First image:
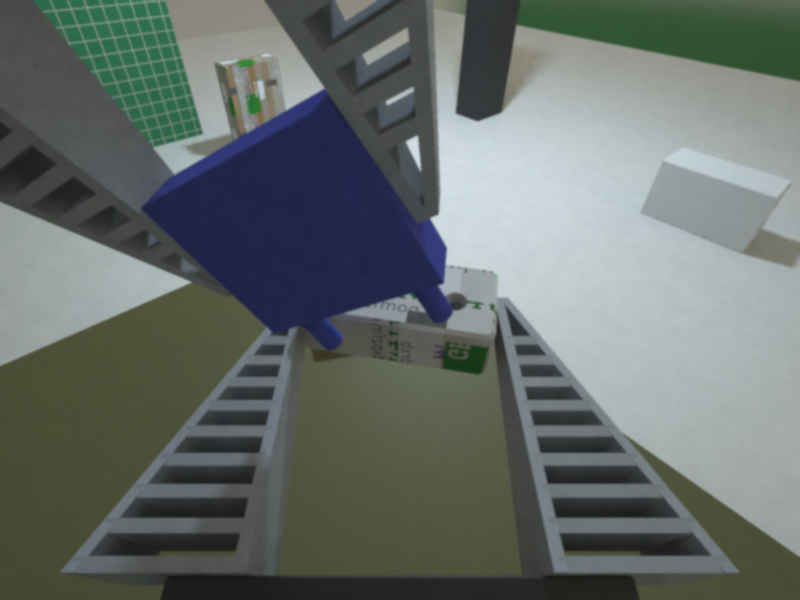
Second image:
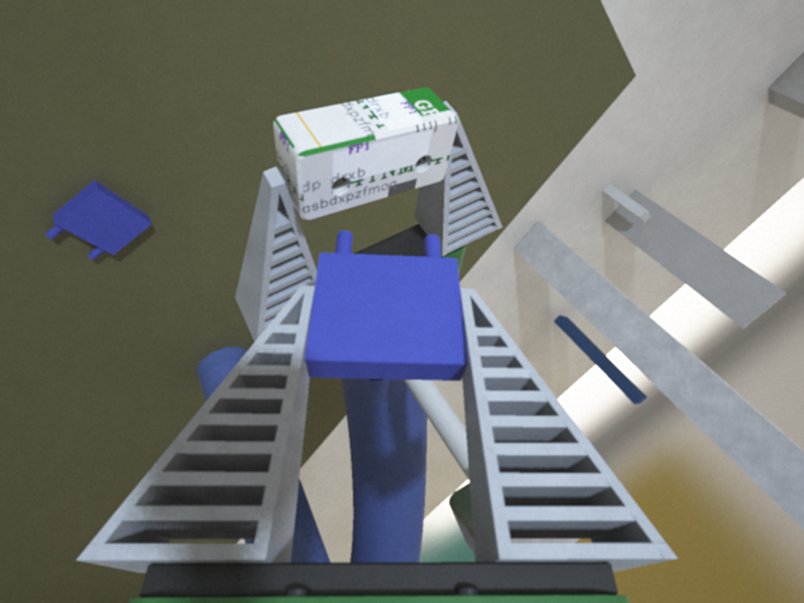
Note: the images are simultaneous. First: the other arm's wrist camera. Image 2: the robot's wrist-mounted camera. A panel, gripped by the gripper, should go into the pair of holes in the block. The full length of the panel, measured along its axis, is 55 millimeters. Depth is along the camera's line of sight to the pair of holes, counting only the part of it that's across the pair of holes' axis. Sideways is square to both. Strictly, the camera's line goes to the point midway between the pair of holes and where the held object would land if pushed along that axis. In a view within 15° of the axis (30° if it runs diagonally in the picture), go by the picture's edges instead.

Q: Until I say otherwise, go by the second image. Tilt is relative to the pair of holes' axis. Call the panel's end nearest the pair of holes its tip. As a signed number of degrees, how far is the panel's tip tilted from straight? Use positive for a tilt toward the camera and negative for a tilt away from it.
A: -18°

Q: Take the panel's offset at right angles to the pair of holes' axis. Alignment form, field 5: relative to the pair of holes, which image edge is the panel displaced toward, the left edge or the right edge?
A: Left edge

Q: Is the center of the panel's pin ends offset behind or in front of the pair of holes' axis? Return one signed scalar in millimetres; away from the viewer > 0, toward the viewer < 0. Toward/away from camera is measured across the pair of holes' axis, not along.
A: 17.7

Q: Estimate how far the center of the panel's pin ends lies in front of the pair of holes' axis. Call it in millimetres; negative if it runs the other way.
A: -17.7

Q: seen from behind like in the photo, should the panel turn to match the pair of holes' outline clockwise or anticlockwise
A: clockwise

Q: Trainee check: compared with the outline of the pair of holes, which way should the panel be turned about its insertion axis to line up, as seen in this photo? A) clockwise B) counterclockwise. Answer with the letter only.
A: A

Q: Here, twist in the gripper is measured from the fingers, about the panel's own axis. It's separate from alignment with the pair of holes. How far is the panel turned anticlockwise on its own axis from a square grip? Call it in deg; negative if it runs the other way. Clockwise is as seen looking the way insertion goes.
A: -2
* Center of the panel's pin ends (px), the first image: (385, 330)
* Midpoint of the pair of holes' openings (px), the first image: (402, 293)
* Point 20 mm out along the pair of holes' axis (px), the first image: (403, 243)
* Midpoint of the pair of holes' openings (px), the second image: (384, 174)
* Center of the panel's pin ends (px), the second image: (388, 236)
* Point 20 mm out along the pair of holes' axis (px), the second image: (414, 213)
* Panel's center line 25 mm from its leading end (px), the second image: (387, 290)
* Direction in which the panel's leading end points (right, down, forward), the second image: [-0.01, -0.80, 0.59]
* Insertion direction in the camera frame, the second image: [-0.50, -0.74, 0.45]
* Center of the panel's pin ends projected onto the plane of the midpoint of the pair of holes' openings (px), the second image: (376, 220)
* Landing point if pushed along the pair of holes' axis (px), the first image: (386, 351)

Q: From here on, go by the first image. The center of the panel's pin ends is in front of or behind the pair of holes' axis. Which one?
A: In front

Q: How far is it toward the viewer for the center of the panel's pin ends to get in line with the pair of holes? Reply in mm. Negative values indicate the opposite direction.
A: -20.8

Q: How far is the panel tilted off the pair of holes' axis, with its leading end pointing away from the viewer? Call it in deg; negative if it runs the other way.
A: -7
